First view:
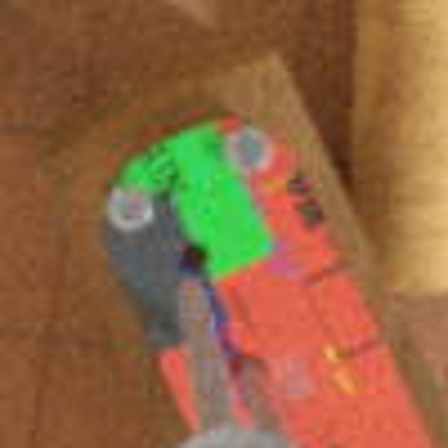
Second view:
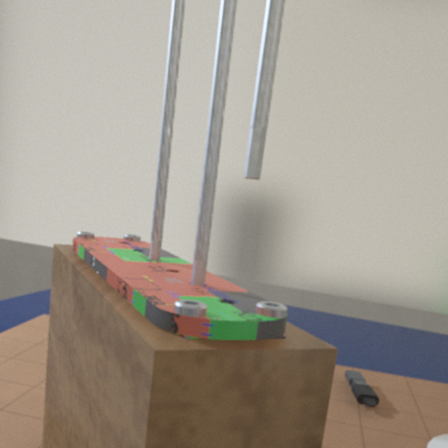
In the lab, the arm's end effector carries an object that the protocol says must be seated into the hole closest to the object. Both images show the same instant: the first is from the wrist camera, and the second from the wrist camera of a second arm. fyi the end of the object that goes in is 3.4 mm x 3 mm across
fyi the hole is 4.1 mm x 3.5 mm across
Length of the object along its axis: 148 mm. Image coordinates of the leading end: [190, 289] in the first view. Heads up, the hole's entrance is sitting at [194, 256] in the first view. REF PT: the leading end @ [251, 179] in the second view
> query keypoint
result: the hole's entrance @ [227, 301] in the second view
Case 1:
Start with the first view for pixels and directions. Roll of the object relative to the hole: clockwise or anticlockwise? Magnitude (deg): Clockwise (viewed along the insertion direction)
Hard to tell from this view: somewhere between 15 deg clockwise and 27 deg anticlockwise. A closer look or another angle would help.

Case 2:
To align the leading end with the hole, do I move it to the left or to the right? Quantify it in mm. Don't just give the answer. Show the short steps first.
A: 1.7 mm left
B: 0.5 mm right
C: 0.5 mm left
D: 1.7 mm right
Leading end at [190, 289], hole at [194, 256]
Gap along the axis ≈ 25.6 mm
Pushed straight in, it lands at [181, 257]
Its miss has a component of 13.1 px to the left
Scale that way ≈ 7.54 px/mm
Offset = 13.1 / 7.54 = 1.7 mm
Final answer: D

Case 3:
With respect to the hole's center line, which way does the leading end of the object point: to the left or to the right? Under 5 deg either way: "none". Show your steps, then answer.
Leading end at [190, 289]
50 mm back along its center line: [210, 385]
If it were straight, that would be at [216, 380]
The difference has a component of 6.5 px to the left
At about 11.23 px/mm, that's 6.5 / 11.23 = 0.6 mm
Its back end leans asin(0.6 / 50) = 1° that way, so its leading end points to the right
Final answer: none

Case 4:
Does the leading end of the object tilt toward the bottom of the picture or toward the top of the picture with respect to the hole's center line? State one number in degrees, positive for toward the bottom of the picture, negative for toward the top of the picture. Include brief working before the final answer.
Leading end at [190, 289]
50 mm back along its center line: [210, 385]
If it were straight, that would be at [216, 380]
The difference has a component of 4.7 px toward the bottom of the picture
At about 10.84 px/mm, that's 4.7 / 10.84 = 0.4 mm
Its back end leans asin(0.4 / 50) = 0° that way
Final answer: 0
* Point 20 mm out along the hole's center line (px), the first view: [202, 280]
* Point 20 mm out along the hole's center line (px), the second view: [239, 206]
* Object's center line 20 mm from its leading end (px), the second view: [265, 75]
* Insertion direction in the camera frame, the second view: [-0.10, 0.97, 0.20]
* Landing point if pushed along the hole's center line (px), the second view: [236, 302]
